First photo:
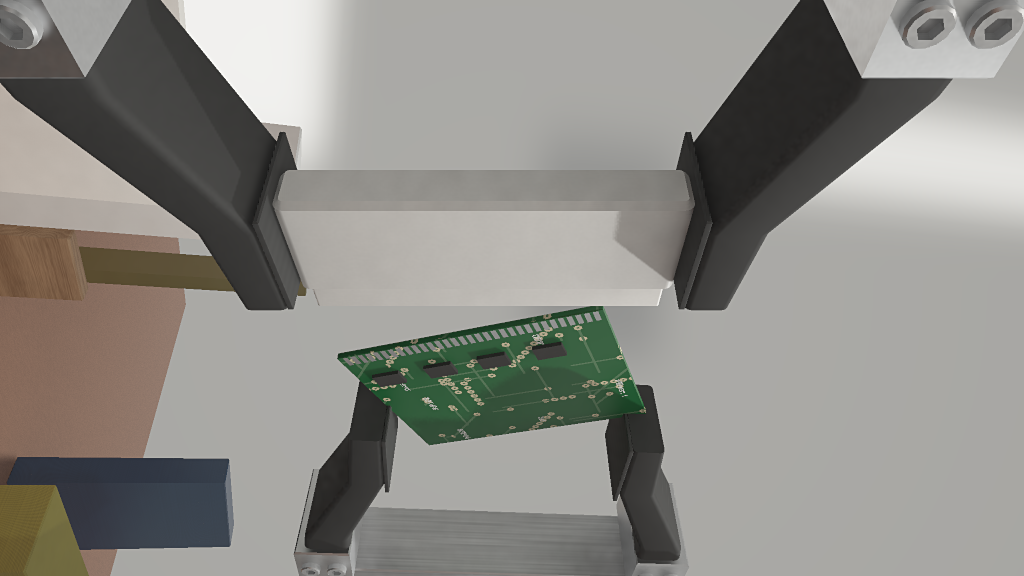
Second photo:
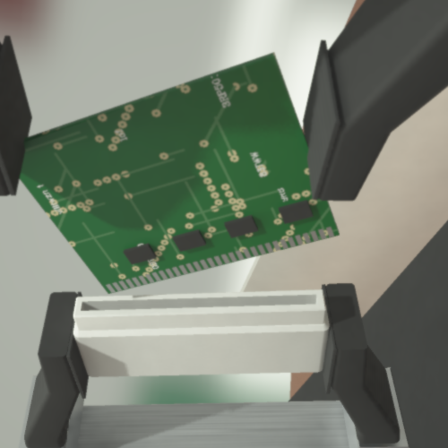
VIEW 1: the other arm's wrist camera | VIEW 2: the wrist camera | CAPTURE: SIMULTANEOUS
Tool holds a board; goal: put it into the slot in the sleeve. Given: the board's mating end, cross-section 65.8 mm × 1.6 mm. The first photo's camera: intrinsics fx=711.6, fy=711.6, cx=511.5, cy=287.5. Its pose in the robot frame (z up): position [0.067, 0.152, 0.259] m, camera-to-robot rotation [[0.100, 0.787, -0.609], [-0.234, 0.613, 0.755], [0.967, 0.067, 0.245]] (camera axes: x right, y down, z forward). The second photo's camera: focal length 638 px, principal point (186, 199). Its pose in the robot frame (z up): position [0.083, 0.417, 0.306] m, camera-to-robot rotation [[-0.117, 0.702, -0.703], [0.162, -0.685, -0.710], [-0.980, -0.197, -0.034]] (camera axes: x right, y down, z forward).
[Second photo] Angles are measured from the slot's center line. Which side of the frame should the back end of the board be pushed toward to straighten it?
Right
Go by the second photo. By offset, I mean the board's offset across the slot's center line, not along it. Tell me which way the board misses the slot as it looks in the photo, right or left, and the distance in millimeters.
Right, 6.4 millimeters
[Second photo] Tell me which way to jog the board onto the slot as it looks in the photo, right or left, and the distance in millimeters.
Left, 6.4 millimeters
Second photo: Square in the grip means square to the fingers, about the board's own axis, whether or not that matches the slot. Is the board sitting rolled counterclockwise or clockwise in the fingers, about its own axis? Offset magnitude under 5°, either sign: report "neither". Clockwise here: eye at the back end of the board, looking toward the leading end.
neither
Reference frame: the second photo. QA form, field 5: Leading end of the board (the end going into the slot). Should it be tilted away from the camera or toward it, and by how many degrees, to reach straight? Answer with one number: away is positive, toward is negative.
3°
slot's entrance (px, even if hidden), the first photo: (488, 293)
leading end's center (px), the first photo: (463, 332)
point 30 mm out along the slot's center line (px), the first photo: (491, 367)
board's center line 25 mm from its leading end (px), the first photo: (498, 381)
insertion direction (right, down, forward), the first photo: [0.00, -0.61, -0.79]
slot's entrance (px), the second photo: (198, 302)
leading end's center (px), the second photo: (218, 264)
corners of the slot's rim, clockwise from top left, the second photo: (82, 301), (316, 294), (318, 304), (80, 310)
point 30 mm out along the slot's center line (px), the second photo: (190, 231)
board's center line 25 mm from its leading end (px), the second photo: (181, 200)
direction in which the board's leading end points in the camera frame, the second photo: [0.38, 0.69, 0.62]
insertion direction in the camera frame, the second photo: [0.07, 0.71, 0.70]
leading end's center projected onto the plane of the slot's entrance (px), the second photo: (220, 299)
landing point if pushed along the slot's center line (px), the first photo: (459, 290)
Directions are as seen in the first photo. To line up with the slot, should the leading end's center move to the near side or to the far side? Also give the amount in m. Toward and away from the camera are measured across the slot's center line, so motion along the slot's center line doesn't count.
near side, 0.0013 m
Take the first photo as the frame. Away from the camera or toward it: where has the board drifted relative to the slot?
Away from it
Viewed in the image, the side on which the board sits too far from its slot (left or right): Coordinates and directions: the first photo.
Left
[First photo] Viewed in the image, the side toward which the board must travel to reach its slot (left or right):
Right
